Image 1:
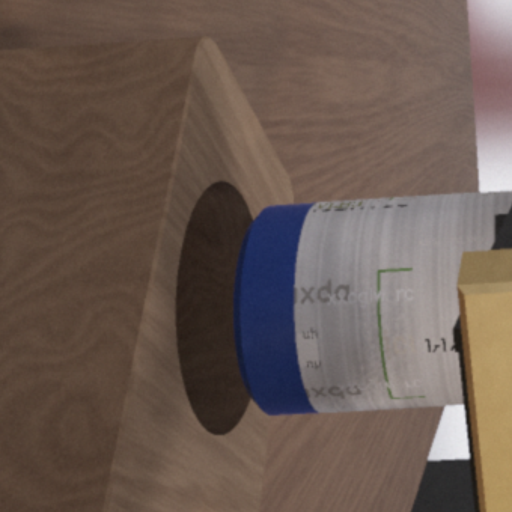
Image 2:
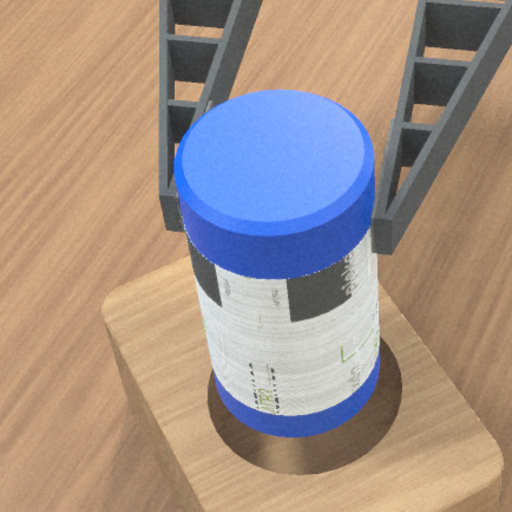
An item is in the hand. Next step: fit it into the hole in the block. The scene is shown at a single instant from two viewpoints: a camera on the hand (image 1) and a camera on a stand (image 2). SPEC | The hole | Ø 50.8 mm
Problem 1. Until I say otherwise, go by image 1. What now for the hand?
It's lined up and straight, so guide it straight in.
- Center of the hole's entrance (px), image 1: (226, 304)
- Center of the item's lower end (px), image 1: (265, 308)
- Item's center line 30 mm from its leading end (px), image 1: (410, 300)
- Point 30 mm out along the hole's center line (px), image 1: (371, 296)
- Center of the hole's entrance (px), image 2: (304, 387)
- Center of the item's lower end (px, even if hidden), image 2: (297, 369)
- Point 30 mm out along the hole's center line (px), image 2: (297, 318)
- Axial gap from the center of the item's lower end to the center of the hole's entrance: 7.9 mm
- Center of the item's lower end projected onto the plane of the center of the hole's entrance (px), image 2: (299, 386)
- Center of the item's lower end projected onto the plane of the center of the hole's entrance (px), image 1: (227, 311)
